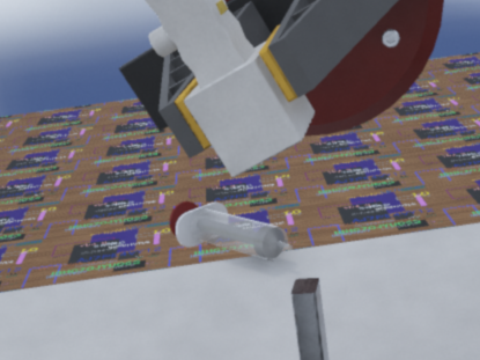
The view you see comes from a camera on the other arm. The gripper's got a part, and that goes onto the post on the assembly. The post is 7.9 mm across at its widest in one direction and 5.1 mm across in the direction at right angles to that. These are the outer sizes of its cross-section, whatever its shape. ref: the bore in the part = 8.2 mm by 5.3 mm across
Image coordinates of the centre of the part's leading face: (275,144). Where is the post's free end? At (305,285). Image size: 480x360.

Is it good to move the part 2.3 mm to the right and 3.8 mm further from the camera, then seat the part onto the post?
Not yet. Swing the part's tail end 24° to the right and 2° nearer to the camera, pivoting on its leading end. Turn it 2° anticlockwise, as seen from its tail end. Then make that move, and slide it straight on.
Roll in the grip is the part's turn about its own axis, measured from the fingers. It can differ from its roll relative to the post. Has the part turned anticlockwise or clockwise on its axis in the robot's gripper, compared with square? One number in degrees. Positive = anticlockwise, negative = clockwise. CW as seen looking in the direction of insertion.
-2
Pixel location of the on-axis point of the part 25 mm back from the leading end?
(203,28)
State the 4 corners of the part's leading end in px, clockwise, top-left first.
(250,147), (316,111), (302,141), (231,179)
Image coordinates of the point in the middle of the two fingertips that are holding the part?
(235,100)
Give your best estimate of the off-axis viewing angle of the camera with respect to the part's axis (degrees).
79°
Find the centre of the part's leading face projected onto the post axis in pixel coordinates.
(286,137)
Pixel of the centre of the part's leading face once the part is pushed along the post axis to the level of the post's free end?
(294,294)
